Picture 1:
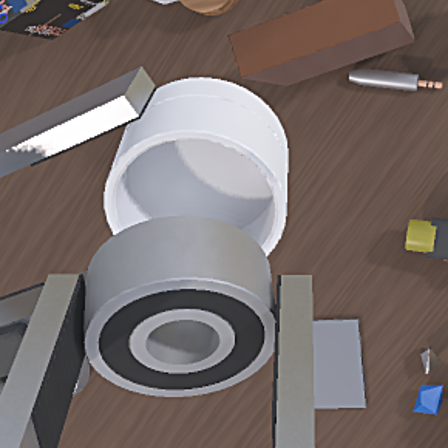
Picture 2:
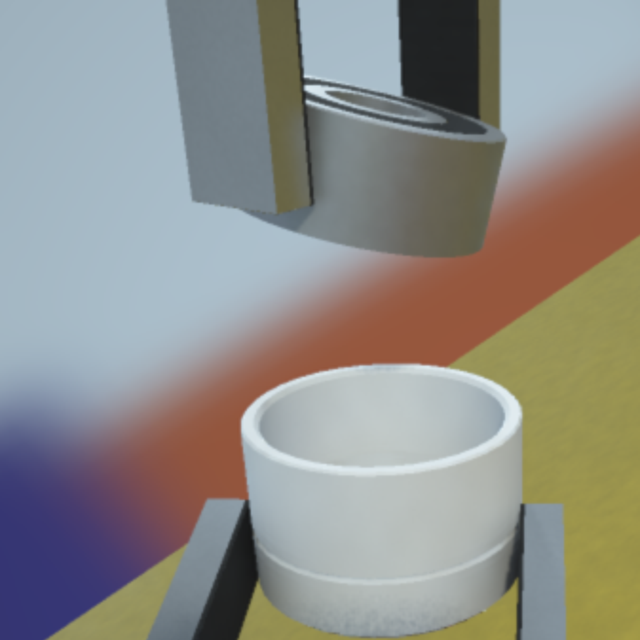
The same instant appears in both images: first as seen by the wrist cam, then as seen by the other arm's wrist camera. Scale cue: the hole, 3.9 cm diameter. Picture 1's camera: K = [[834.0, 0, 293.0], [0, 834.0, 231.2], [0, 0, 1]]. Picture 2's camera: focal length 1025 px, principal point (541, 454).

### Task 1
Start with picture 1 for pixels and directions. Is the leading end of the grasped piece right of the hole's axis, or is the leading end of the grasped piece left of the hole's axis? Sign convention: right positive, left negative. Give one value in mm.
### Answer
-0.5
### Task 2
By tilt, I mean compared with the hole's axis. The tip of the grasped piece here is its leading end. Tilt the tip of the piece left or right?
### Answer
Right
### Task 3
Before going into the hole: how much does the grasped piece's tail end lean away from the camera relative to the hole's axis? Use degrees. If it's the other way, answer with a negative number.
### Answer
8
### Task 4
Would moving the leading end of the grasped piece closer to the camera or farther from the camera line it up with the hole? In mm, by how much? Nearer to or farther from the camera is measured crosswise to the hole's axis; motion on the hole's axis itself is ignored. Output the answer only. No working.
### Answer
3.2 mm farther
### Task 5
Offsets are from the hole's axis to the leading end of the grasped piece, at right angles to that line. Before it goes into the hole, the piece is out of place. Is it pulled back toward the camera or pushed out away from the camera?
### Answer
Pulled back
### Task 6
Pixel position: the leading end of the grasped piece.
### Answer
(179, 280)
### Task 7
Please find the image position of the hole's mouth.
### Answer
(195, 210)
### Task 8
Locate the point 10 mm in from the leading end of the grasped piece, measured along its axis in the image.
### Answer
(181, 317)
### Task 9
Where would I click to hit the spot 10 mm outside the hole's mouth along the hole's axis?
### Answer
(190, 234)
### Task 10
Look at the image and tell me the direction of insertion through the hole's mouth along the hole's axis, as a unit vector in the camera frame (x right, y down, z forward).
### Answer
[0.01, -0.58, 0.81]
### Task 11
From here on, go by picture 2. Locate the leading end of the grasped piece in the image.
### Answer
(356, 216)
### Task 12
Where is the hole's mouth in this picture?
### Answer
(383, 411)
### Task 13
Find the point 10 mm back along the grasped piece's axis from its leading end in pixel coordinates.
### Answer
(368, 148)
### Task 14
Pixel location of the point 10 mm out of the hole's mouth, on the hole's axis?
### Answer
(380, 353)
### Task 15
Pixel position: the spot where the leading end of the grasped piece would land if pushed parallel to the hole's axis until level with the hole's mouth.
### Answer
(368, 407)
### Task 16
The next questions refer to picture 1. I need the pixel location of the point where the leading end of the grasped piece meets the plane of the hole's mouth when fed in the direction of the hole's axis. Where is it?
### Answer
(195, 200)
